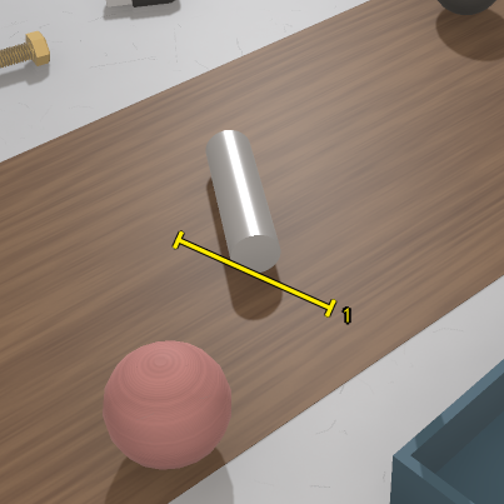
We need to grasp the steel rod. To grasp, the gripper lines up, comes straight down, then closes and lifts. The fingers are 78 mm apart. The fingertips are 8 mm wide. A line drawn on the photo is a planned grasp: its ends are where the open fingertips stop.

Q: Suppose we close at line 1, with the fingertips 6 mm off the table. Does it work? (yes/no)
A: no
